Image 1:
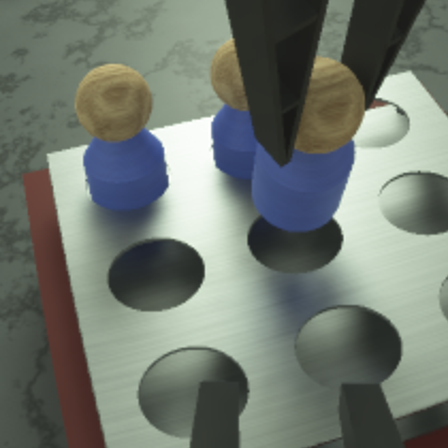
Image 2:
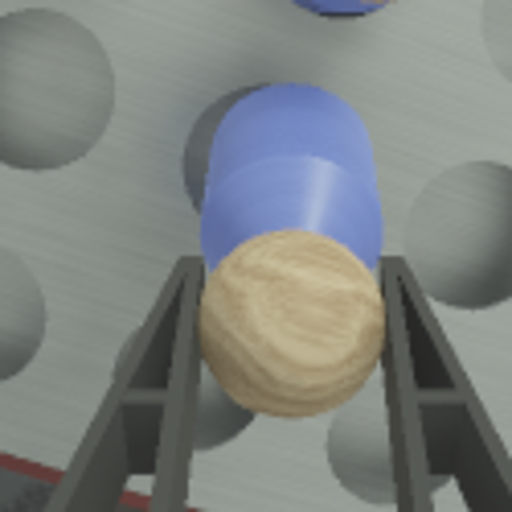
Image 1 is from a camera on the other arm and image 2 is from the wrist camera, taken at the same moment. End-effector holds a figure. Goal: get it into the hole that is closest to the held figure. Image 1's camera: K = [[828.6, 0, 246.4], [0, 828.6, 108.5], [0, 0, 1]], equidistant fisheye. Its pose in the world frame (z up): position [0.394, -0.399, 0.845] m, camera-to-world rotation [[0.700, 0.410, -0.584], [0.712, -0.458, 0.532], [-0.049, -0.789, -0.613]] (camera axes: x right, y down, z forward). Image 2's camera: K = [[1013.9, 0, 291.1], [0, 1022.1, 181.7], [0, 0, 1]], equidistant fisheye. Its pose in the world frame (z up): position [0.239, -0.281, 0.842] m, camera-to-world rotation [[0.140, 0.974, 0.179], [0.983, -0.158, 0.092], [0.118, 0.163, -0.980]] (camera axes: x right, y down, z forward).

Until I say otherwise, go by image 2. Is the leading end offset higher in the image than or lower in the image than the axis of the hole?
Higher
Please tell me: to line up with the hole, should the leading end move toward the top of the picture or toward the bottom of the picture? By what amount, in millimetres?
Down, 3.8 mm
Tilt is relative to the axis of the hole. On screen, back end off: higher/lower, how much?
Lower, 19°
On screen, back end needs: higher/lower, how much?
Higher, 19°
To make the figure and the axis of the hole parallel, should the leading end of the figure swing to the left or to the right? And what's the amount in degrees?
Left, 6 deg
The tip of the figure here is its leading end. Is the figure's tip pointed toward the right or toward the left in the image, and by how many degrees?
Toward the right, 6°
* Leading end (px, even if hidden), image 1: (296, 191)
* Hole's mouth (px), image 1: (295, 237)
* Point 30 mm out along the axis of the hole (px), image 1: (294, 166)
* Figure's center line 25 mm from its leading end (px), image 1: (306, 150)
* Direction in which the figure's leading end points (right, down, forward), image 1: [-0.06, 0.54, 0.84]
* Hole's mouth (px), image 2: (262, 165)
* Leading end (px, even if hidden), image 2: (291, 156)
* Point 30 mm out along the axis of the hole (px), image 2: (279, 193)
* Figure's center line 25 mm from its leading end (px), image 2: (291, 232)
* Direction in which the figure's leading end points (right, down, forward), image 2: [0.00, -0.48, 0.88]
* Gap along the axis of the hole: 15.1 mm
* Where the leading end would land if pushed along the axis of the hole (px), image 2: (282, 145)
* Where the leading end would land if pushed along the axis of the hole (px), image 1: (296, 225)
